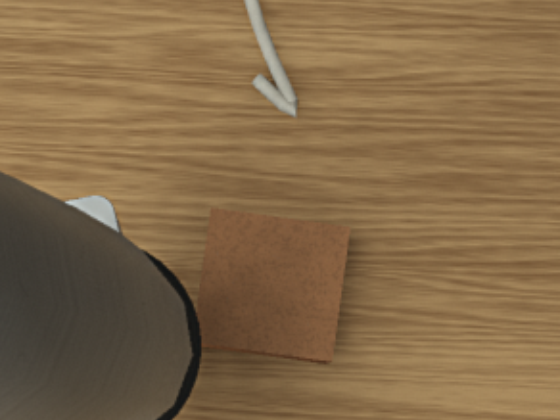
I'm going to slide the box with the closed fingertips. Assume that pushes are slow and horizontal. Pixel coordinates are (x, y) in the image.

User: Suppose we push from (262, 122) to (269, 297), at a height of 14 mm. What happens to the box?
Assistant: It slides along with almost no turn.
